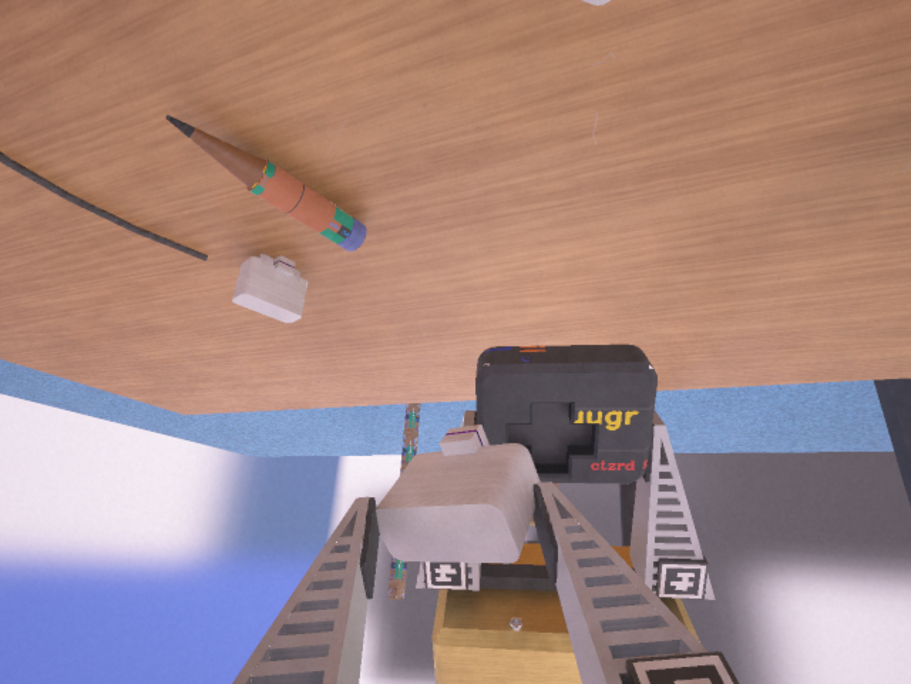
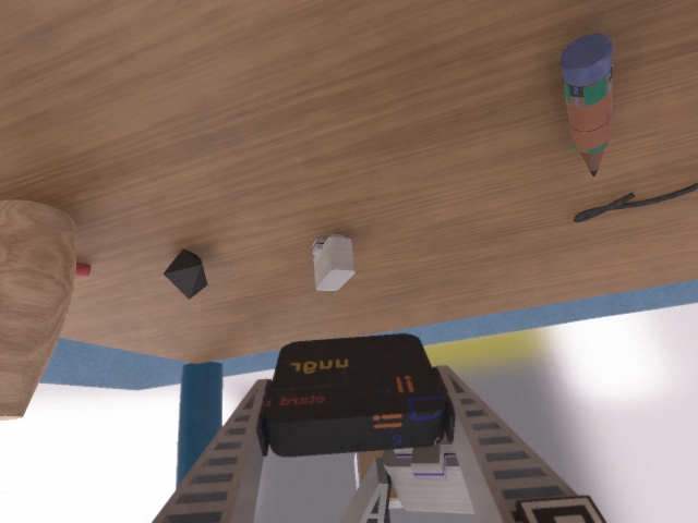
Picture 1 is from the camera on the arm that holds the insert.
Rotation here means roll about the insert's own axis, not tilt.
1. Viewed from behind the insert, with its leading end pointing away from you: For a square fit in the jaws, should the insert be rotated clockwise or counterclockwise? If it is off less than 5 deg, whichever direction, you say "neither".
clockwise
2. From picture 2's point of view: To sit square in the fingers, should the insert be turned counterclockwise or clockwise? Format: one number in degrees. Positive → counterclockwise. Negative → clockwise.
19
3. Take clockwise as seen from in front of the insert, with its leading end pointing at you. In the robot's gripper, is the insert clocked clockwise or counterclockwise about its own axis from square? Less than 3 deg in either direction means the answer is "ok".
clockwise
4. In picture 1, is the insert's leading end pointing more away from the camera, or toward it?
away
